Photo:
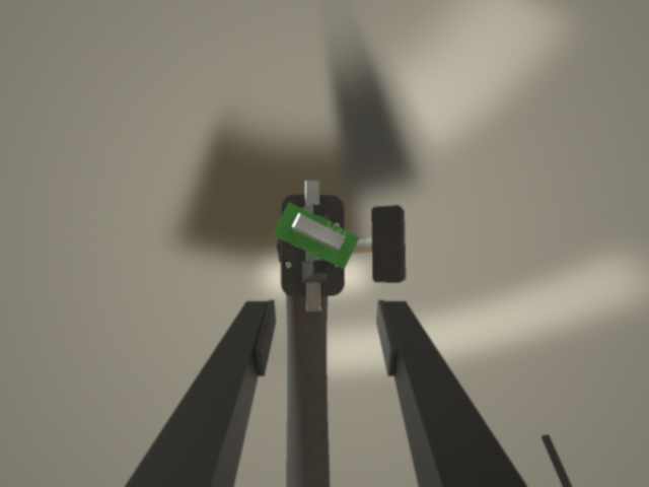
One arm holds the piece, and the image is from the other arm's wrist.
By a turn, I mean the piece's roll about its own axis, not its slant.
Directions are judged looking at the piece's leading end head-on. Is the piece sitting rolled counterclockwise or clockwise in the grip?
Clockwise

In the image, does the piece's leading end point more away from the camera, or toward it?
Toward

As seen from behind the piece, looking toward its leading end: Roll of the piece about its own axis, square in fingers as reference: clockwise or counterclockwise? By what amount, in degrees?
Counterclockwise, 27°

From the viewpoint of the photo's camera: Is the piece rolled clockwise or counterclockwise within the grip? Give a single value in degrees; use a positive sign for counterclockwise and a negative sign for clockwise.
-27

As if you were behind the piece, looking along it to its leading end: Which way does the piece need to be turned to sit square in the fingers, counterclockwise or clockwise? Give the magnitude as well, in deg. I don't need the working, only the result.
Clockwise, 27°
